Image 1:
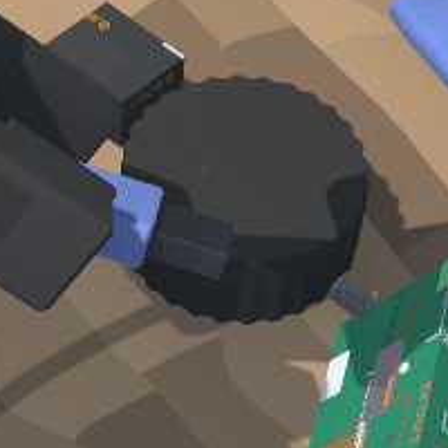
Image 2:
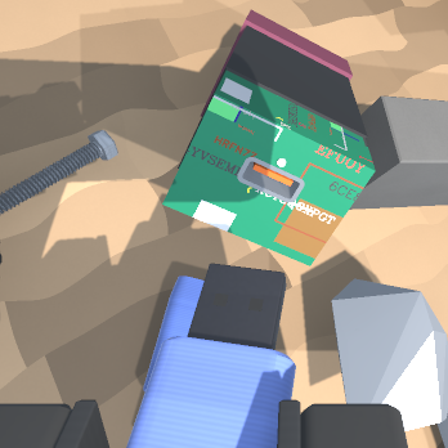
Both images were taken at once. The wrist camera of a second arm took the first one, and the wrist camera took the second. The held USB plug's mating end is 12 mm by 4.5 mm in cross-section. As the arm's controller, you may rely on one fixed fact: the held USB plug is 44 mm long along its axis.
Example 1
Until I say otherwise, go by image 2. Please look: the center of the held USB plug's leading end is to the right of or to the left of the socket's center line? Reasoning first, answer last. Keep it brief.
Tip at (248, 273), socket at (271, 180)
Gap along the axis ≈ 33.7 mm
Pushed straight in, it lands at (263, 170)
Its miss has a component of 8.9 px to the left
Scale that way ≈ 4.45 px/mm
Offset = 8.9 / 4.45 = 2.0 mm
Final answer: left

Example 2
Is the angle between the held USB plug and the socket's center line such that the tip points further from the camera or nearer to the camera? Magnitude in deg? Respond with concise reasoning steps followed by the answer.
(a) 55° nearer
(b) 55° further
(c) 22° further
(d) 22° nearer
If it were straight, the held USB plug would be seen about 42° from end-on
It's seen about 64° from end-on
Its tail end leans 64 - 42 = 22° further from the camera, so its tip points nearer to the camera
Final answer: d

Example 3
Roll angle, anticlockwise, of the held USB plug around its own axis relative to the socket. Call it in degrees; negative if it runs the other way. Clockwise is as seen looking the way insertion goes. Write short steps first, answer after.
Across its tip, its midline runs from (211, 269) to (286, 278)
Matched to the socket, that would run from (213, 260) to (282, 286)
So it's rolled about 28° anticlockwise
Final answer: 28

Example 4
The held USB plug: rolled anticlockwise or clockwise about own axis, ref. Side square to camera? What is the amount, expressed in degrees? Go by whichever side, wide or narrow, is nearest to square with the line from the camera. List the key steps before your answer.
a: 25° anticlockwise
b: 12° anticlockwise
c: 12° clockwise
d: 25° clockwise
Across its tip, its midline runs from (211, 269) to (286, 278)
Square to the camera, that would run from (211, 265) to (285, 282)
So it's rolled about 12° anticlockwise
Final answer: b

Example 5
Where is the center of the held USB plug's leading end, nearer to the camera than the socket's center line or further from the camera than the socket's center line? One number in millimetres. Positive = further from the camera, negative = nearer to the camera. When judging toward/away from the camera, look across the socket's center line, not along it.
-2.3

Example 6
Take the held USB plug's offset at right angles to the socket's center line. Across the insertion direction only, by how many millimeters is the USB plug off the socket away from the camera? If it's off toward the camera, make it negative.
-2.3 mm

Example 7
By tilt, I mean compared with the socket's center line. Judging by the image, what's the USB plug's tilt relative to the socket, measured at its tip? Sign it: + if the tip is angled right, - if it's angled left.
6°

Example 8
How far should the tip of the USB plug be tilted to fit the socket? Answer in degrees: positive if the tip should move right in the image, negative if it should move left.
-6°
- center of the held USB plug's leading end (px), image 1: (227, 252)
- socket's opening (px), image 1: (383, 380)
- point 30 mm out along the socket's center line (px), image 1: (236, 281)
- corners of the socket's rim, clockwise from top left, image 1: (381, 355), (401, 343), (386, 407), (366, 418)
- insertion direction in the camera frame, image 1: [0.77, 0.54, 0.34]
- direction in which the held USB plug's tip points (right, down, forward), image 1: [0.95, 0.30, 0.06]
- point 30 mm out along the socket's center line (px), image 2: (261, 270)
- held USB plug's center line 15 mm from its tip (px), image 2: (224, 375)
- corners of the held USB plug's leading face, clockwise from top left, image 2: (209, 262), (285, 271), (286, 285), (214, 275)
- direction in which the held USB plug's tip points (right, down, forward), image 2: [0.15, -0.72, 0.68]
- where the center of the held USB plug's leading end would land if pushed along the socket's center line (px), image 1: (393, 363)

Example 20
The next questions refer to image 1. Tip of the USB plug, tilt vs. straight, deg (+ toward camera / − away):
16°

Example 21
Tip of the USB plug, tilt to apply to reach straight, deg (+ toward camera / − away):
-16°
